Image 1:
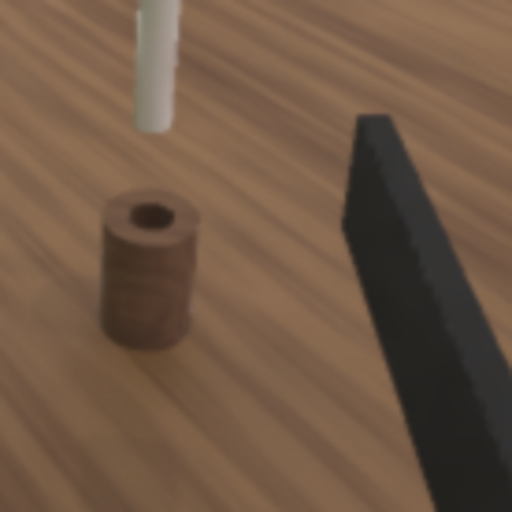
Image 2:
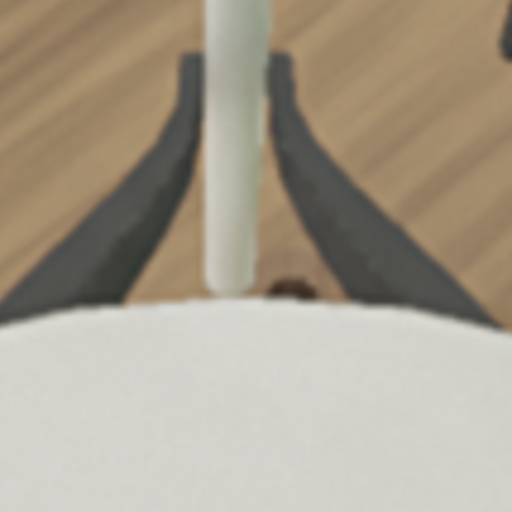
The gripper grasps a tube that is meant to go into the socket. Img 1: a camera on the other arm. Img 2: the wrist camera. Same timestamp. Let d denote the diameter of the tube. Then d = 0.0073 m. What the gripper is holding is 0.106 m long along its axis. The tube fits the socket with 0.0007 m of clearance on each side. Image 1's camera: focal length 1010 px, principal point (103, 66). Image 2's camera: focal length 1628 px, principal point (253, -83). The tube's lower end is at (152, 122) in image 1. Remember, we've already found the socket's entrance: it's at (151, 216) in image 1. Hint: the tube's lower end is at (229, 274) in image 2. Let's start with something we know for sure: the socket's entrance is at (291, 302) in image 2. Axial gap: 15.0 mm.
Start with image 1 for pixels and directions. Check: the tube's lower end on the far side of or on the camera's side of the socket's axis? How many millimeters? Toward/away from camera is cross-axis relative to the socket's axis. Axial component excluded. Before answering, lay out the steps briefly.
Image 1: tip at (152, 122), socket at (151, 216)
Image 2: tip at (229, 274), socket at (291, 302)
Let g be the gap along the axis, d the offset away from image 1's camera, and s the offset to the right in image 1
s ≈ -0.9 mm
In image 1 it looks 17.7 mm out along the axis: 0.82 g + 0.57 d = 17.7
In image 2 it looks -9.4 mm across the axis (right is positive): -1.0 d - 0.04 s = -9.4
Solving: g = 15.0 mm, d = 9.4 mm
Final answer: Far side, 9.4 mm
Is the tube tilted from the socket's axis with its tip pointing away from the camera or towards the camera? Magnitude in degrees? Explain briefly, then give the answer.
If it were straight, the tube would be seen about 60° from end-on
It's seen about 57° from end-on
Its top leans 60 - 57 = 3° towards the camera, so its tip points away from the camera
Final answer: Away, 3°
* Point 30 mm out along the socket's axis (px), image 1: (159, 75)
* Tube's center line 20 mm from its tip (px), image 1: (157, 30)
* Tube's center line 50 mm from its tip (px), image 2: (234, 121)
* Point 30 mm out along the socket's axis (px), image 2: (290, 225)
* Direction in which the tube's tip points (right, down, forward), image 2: [-0.02, 0.56, 0.83]
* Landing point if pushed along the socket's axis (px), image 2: (233, 310)
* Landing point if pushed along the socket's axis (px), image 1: (148, 188)
